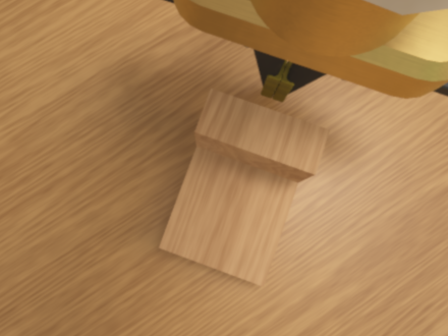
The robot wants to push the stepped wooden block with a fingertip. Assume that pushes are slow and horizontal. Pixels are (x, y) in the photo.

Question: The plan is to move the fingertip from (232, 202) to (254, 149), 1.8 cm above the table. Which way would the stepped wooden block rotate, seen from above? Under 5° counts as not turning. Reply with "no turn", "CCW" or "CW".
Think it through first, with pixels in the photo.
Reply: In the photo, it goes mostly up.
The center of mass is at (245, 171).
The push's line passes through the center of mass.
Pushing up, through the center of mass, slides it with almost no turn.
Answer: no turn
